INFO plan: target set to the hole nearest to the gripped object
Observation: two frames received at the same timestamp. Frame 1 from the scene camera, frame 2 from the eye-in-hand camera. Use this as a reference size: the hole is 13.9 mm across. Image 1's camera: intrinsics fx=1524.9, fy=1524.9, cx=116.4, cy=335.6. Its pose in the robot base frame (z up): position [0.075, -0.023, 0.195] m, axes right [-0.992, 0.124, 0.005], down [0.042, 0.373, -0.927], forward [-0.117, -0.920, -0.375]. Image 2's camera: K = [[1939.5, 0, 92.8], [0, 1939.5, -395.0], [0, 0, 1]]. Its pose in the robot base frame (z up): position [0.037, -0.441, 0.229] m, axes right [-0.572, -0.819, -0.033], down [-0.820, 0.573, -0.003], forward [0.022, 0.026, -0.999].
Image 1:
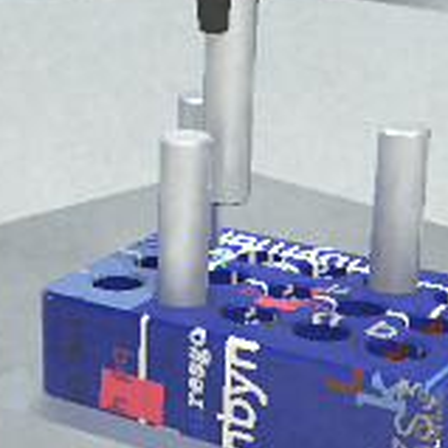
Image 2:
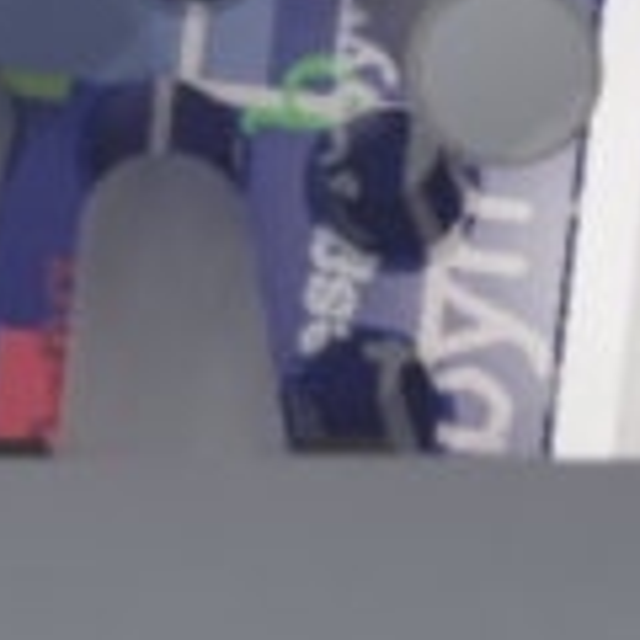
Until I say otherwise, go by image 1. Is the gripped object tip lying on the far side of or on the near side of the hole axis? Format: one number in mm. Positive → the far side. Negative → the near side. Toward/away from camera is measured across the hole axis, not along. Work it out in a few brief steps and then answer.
Image 1: tip at (224, 199), hole at (222, 274)
Image 2: tip at (165, 233), hole at (164, 156)
Let g be the gap along the axis, d the offset away from image 1's camera, and s the offset to the right in image 1
s ≈ 0.0 mm
In image 1 it looks 20.3 mm out along the axis: 0.94 g + 0.34 d = 20.3
In image 2 it looks 0.0 mm across the axis (right is positive): 0.92 d + 0.39 s = 0.0
Solving: g = 21.6 mm, d = 0.0 mm
Answer: 0.0

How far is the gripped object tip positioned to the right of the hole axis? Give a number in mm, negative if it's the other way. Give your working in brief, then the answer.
Tip at (224, 199), hole at (222, 274)
Gap along the axis ≈ 21.6 mm
Pushed straight in, it lands at (222, 274)
Its miss has a component of 0.0 px right
Scale that way ≈ 3.62 px/mm
Offset = 0.0 / 3.62 = 0.0 mm
Answer: 0.0
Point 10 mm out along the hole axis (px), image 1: (223, 240)
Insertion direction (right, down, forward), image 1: [-0.01, 0.93, 0.37]
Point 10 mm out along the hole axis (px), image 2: (164, 189)
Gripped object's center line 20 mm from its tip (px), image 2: (167, 325)
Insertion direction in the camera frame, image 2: [0.03, 0.00, 1.00]
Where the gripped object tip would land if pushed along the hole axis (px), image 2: (164, 157)
